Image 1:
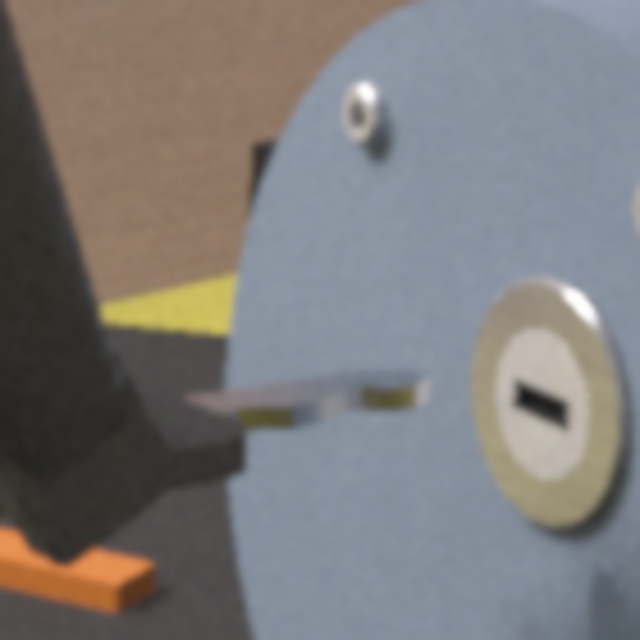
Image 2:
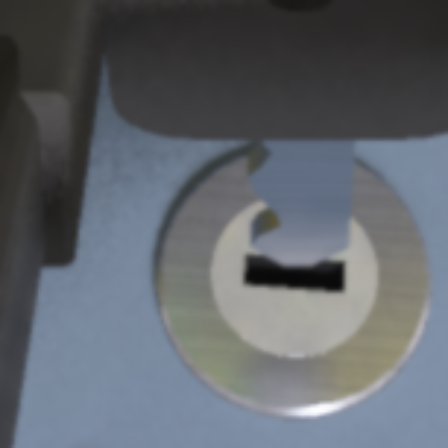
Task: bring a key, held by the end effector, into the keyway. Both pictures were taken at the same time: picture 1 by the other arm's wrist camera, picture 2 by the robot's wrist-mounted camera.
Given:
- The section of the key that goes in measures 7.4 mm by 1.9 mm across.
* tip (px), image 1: (421, 384)
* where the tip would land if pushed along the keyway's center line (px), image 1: (543, 367)
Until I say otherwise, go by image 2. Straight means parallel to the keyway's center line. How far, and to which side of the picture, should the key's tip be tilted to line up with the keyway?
1.6° to the left
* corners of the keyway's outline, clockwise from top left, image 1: (514, 377), (570, 402), (568, 432), (513, 407)
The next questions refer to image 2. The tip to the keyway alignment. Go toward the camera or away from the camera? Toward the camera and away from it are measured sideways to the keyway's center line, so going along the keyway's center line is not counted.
away
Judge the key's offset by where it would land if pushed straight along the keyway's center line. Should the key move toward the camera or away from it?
away
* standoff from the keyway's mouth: 12.7 mm
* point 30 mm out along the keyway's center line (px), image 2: (307, 105)
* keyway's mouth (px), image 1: (541, 404)
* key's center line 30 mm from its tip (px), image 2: (300, 62)
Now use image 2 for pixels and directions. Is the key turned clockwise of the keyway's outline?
No.
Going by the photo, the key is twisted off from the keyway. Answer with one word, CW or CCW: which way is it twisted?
CCW
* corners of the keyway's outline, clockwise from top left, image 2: (245, 253), (346, 261), (344, 293), (242, 285)
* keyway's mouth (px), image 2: (294, 273)
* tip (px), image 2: (298, 251)
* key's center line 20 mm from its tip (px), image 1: (215, 417)
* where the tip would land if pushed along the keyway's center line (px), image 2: (292, 314)
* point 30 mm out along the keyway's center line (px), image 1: (241, 451)
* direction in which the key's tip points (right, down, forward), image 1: [0.81, -0.17, 0.57]
